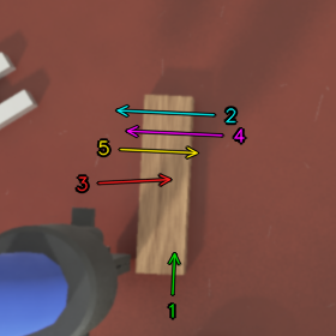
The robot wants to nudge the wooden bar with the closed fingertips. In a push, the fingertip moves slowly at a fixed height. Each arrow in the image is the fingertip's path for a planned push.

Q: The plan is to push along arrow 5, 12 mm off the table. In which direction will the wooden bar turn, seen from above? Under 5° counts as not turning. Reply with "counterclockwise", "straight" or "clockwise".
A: clockwise

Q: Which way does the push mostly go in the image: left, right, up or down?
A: right

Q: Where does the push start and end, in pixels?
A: From [120, 149] to [196, 152]
